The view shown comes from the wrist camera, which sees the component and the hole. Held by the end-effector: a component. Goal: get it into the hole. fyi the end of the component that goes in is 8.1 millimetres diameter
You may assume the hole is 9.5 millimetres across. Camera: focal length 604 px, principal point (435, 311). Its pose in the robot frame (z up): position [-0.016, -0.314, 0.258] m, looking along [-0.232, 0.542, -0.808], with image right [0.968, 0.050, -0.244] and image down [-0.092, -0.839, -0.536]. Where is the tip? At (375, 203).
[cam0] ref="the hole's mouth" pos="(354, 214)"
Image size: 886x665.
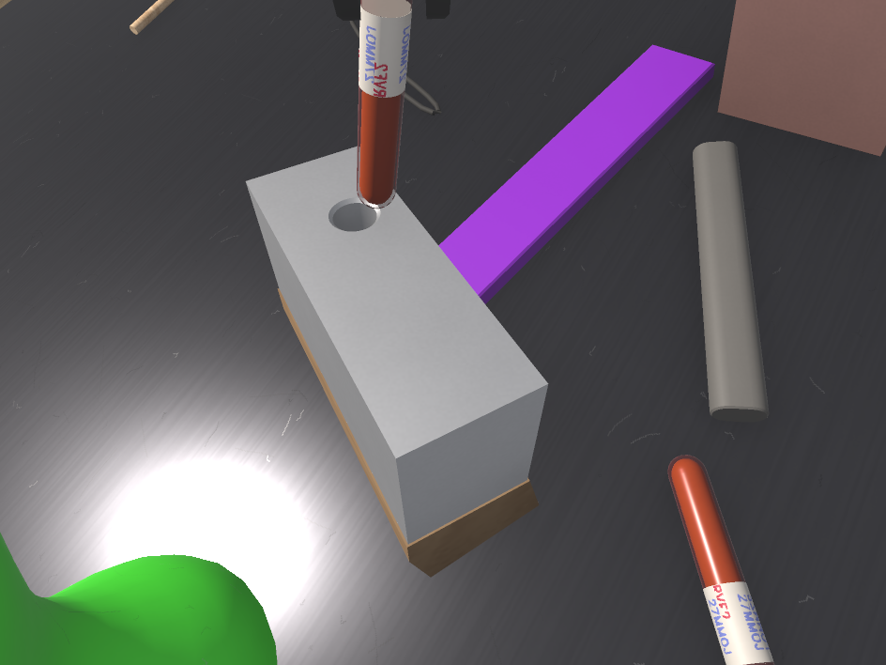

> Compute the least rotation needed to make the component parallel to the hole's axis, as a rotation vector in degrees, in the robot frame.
[0, -8, 1]
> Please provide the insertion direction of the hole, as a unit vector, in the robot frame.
[-0.22, -0.14, -0.97]
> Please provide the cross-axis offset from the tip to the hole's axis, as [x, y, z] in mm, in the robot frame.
[-4.7, 0.2, 1.0]
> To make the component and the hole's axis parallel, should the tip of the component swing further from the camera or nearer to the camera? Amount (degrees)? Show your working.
Tip at (375, 203)
30 mm back along its center line: (382, 68)
If it were straight, that would be at (359, 65)
The difference has a component of 3.3 px nearer to the camera
At about 2.88 px/mm, that's 3.3 / 2.88 = 1.1 mm
Its back end leans asin(1.1 / 30) = 2° that way, so its tip points further from the camera
Answer: 2° nearer
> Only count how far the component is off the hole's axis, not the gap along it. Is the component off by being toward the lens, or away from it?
Toward the lens, 1.2 mm.
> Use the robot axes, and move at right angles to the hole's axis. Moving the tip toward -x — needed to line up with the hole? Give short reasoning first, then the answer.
Move to the right ≈ -4.7 mm, along [0.95, 0.21, -0.24]
Move further from the camera ≈ 1.2 mm, along [-0.24, 0.97, -0.08]
x: -4.7 × 0.95 + 1.2 × -0.24 = -4.8 mm
Answer: yes
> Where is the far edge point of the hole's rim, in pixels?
(352, 200)
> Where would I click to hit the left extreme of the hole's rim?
(332, 216)
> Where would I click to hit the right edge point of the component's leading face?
(384, 203)
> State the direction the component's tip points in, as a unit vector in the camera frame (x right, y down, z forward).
[-0.12, 0.64, 0.76]
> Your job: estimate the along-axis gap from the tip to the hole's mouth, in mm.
3.1
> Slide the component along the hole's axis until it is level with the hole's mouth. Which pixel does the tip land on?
(376, 215)
